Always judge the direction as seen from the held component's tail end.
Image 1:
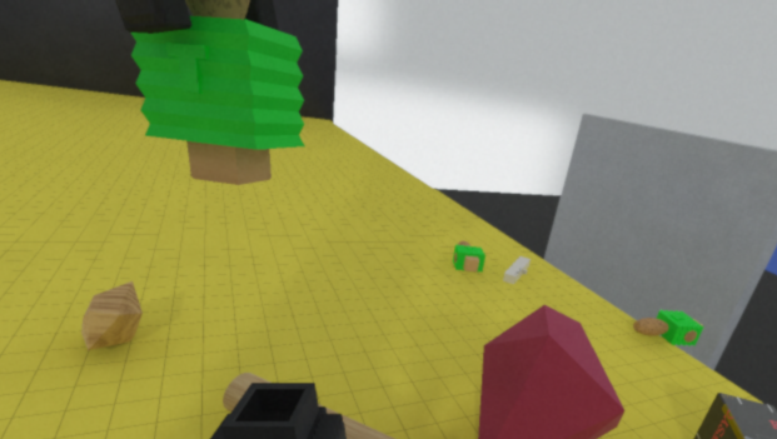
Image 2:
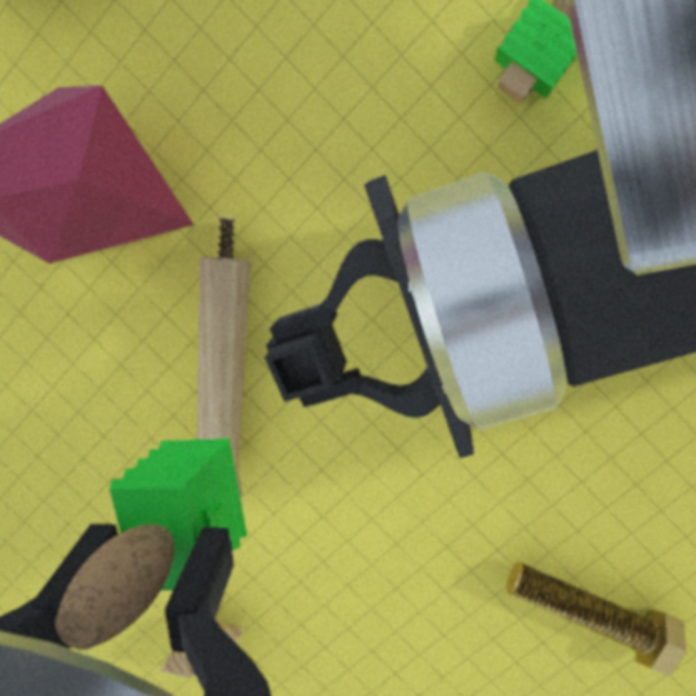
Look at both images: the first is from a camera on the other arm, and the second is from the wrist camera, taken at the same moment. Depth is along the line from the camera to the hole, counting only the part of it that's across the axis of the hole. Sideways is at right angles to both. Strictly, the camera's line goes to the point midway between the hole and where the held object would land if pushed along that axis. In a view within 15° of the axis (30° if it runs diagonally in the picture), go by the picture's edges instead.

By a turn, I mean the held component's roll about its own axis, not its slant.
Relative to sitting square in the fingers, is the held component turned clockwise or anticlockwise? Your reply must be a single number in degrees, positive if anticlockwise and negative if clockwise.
7.1
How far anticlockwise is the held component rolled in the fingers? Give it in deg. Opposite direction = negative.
7.1
